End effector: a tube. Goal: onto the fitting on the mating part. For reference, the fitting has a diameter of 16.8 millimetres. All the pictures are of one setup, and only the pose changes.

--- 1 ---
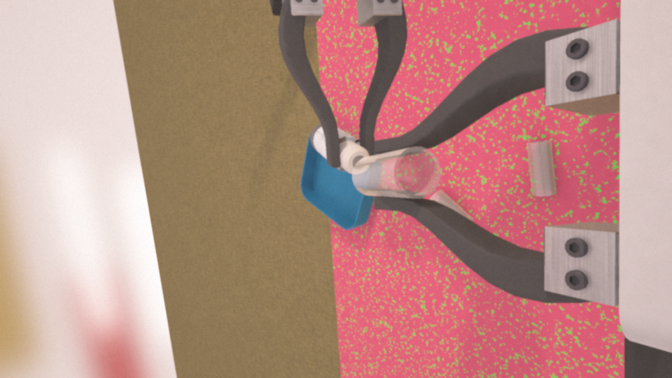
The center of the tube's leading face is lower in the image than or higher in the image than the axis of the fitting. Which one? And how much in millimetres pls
Lower, 0.9 mm

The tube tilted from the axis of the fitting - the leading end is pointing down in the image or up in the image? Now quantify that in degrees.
Down, 17.4°
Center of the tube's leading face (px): (370, 176)
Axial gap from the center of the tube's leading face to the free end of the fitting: 24.4 mm

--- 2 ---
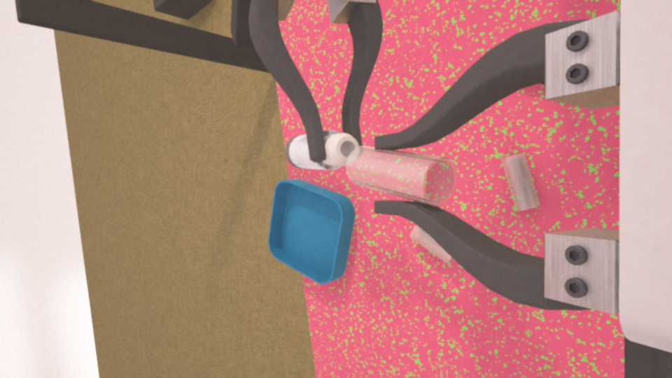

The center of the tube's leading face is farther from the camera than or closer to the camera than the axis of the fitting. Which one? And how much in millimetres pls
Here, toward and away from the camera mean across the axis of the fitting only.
Farther, 5.2 mm

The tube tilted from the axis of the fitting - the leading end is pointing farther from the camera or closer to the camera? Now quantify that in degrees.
Closer, 12.2°
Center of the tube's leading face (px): (361, 165)
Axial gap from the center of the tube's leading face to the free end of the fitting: 4.8 mm

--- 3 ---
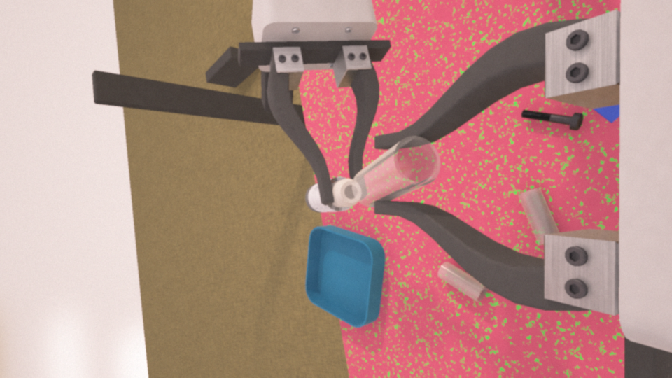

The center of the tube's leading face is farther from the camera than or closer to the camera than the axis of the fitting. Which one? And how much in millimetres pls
Closer, 0.1 mm

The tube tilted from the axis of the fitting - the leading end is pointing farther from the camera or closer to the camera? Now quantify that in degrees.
Closer, 1.9°
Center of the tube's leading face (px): (370, 188)
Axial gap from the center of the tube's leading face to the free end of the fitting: 31.0 mm
